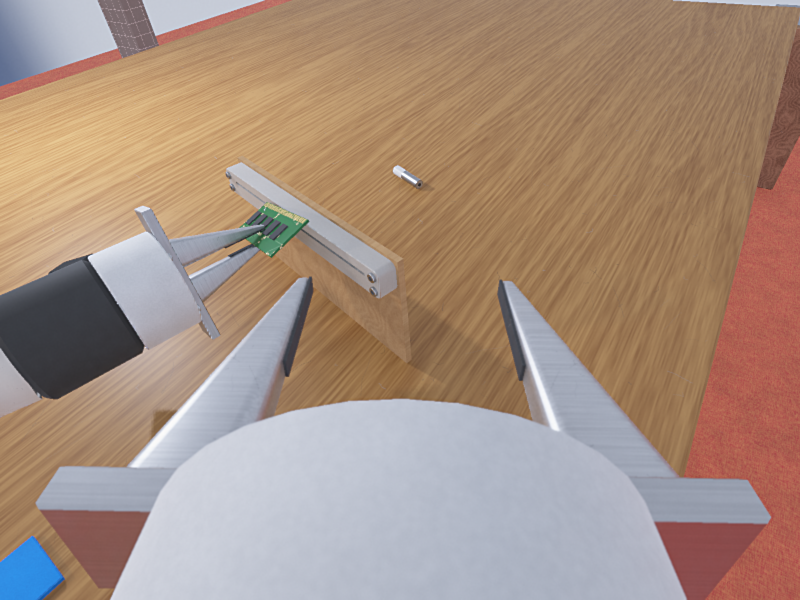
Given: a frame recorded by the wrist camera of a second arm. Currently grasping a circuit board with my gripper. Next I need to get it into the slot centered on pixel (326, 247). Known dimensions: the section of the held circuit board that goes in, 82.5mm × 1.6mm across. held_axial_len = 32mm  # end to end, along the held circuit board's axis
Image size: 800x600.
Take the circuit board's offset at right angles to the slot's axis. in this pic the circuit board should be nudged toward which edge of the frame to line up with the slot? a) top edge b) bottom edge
b
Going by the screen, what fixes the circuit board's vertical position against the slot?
Bring it lower
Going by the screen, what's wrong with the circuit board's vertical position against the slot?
It's high
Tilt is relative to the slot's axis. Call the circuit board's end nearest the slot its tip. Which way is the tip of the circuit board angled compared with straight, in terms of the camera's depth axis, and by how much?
Toward the camera, 13°
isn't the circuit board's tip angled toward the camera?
yes
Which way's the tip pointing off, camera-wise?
Toward the camera.
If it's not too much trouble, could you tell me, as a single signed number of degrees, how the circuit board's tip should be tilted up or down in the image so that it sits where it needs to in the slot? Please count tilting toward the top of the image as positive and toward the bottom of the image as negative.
-16°
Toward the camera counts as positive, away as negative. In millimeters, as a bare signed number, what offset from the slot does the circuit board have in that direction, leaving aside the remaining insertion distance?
-14.9
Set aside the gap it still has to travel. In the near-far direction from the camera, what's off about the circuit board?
It's too far from the camera.
